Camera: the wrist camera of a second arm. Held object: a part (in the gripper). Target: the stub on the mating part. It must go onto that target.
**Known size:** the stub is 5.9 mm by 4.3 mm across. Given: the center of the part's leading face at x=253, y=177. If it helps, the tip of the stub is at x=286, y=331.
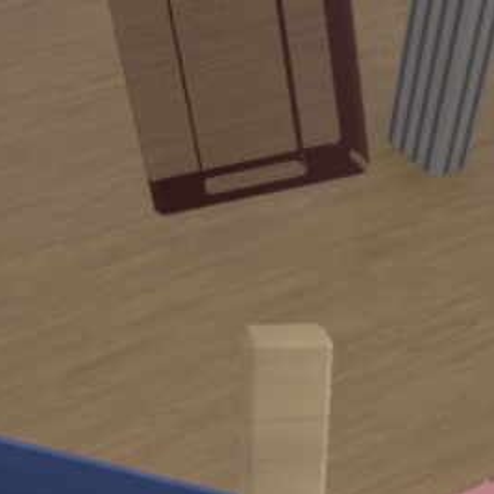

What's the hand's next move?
Swing the part's back end 11° right, pivoting on its leading end. Shift the part 2.5 mm right and 2.0 mm away from the camera. Then slide it straight on.

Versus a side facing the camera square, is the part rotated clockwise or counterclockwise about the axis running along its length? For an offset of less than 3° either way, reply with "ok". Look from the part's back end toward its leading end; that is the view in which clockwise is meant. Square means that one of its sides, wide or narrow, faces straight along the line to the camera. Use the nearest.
counterclockwise

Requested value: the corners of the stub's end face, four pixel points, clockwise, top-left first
x=240, y=323, x=322, y=321, x=334, y=340, x=248, y=342

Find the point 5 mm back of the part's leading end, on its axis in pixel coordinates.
x=238, y=89

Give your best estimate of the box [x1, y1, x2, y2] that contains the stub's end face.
[240, 321, 334, 342]

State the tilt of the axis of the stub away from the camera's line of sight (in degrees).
73

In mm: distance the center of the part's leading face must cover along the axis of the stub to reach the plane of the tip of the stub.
10.2 mm

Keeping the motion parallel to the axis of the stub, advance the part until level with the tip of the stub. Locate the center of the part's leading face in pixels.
x=250, y=339

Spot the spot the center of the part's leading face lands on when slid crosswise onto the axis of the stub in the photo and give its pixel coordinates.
x=292, y=172

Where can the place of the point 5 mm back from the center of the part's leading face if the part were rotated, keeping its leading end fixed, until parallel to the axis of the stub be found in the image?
x=255, y=88

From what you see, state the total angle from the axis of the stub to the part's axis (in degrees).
12
